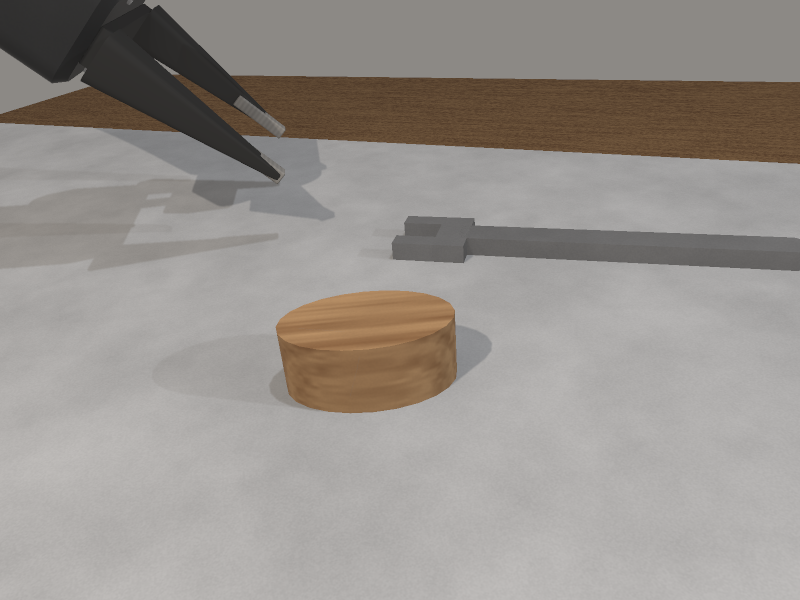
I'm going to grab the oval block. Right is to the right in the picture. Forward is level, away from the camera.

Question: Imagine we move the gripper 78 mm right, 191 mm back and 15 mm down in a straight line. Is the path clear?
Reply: No
